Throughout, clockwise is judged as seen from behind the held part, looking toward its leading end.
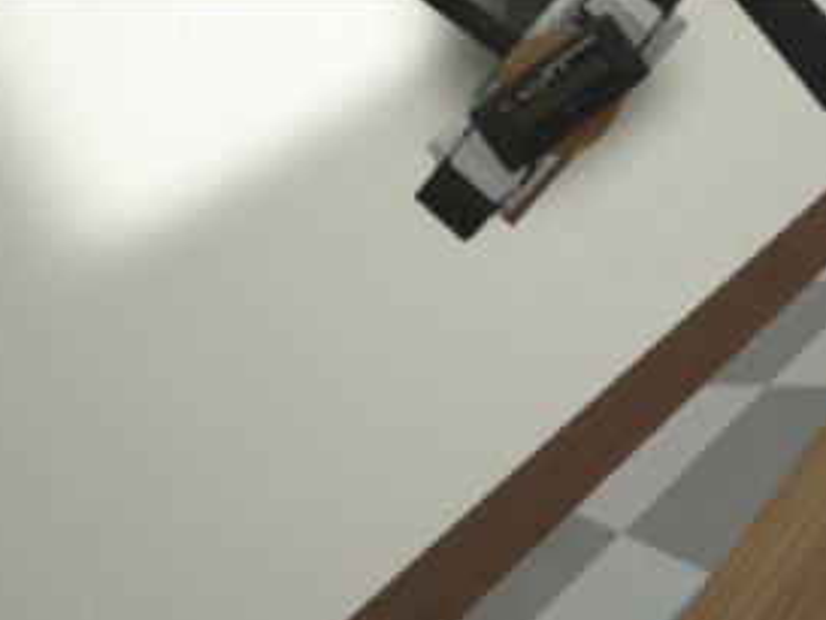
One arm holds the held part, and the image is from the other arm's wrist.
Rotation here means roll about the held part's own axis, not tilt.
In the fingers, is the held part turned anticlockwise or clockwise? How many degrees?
anticlockwise, 12°
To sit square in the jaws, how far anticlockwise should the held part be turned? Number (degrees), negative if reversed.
-12
